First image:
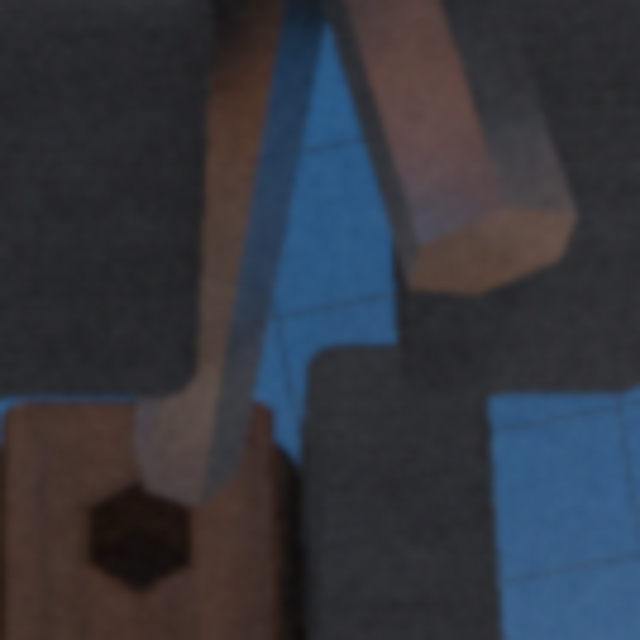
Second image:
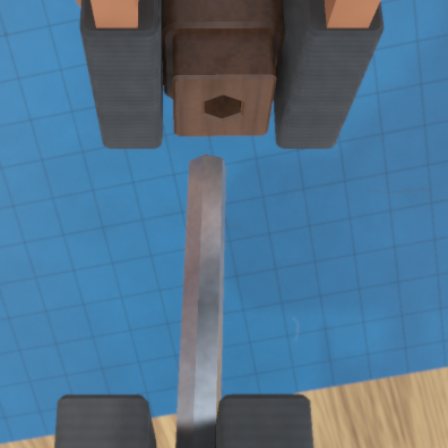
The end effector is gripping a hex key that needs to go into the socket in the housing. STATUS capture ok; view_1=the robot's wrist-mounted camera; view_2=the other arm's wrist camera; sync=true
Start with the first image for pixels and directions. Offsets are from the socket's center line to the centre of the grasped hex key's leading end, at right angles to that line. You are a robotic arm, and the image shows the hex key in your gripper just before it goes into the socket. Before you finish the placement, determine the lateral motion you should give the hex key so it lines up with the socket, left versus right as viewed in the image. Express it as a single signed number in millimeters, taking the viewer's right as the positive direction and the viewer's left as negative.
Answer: -2.1 mm

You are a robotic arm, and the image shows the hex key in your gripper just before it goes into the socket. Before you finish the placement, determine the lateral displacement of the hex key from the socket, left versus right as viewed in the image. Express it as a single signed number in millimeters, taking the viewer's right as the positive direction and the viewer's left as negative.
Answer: +2.1 mm

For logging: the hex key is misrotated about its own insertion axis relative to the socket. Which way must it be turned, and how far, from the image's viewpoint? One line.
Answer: clockwise 12.9 degrees

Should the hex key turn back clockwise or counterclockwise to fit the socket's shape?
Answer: clockwise

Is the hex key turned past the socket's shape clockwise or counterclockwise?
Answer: counterclockwise

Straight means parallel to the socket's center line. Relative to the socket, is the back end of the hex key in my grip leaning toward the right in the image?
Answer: Yes
